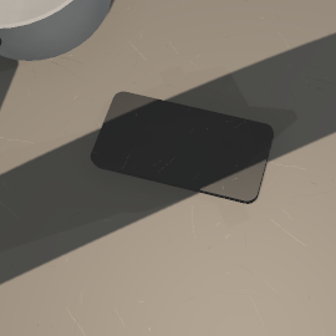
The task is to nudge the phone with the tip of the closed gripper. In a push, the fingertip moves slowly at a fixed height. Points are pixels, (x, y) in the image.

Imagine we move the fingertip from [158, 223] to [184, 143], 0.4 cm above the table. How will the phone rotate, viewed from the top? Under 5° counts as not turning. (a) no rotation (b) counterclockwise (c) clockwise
a
